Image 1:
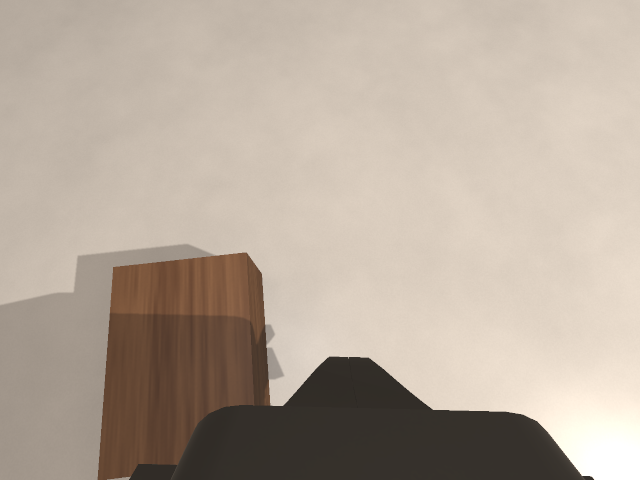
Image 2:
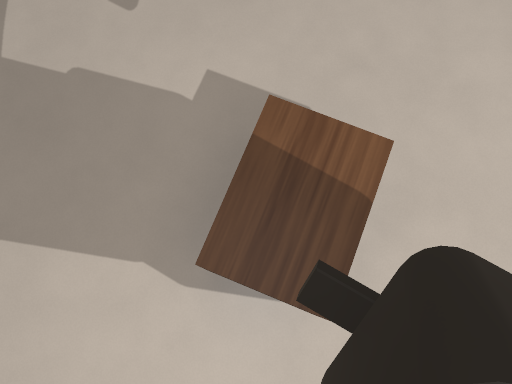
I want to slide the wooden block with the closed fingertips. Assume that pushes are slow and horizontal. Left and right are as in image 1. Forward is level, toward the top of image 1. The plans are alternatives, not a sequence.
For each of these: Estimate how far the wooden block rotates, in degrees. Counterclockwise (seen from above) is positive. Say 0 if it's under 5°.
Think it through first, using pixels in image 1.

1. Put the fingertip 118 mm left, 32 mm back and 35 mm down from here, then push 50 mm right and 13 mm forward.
Center of mass: (196, 355)
Path: (77, 437) to (195, 404)
Looking along the push, its line passes 19 mm right of the center of mass.
Pushing on the right turns it counterclockwise.
Answer: 33

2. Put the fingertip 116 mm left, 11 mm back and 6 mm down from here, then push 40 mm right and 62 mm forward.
Center of mass: (196, 355)
Path: (43, 390) to (170, 235)
Looking along the push, its line passes 37 mm left of the center of mass.
Pushing on the left turns it clockwise.
Answer: -28
